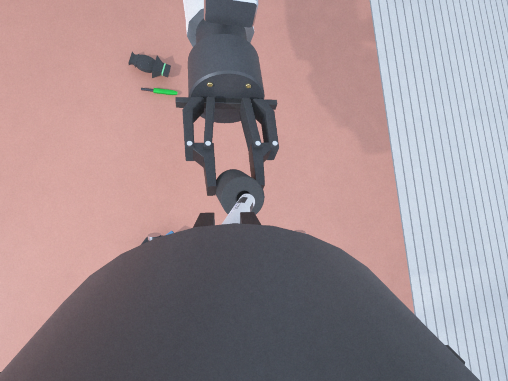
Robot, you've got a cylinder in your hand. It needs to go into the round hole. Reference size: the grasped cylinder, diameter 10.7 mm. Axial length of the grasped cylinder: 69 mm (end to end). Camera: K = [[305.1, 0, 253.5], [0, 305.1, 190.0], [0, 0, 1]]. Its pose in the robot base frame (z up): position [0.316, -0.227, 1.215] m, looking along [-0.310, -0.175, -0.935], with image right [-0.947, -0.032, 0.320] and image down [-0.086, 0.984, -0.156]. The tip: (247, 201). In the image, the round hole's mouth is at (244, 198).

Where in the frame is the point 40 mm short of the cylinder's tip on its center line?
(236, 220)
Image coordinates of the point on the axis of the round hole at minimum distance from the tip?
(249, 203)
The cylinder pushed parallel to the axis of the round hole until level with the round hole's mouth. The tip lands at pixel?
(242, 196)
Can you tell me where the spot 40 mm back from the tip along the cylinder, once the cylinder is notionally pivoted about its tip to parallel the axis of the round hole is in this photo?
(262, 217)
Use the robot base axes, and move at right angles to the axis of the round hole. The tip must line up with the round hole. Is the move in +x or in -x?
-x
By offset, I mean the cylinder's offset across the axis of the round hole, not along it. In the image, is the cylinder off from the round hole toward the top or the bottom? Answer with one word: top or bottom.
top
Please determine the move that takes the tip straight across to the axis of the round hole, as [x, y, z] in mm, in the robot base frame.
[-1.7, 1.4, -0.4]
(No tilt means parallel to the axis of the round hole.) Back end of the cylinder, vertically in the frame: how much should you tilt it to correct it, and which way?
2.7°, up
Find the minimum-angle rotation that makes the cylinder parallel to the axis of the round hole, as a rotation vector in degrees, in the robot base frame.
[6, -19, 6]
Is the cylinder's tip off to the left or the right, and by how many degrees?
The right, 20.5°
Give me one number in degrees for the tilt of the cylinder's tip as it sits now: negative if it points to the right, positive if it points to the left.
-20.5°
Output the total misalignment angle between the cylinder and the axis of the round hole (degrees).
20.7°
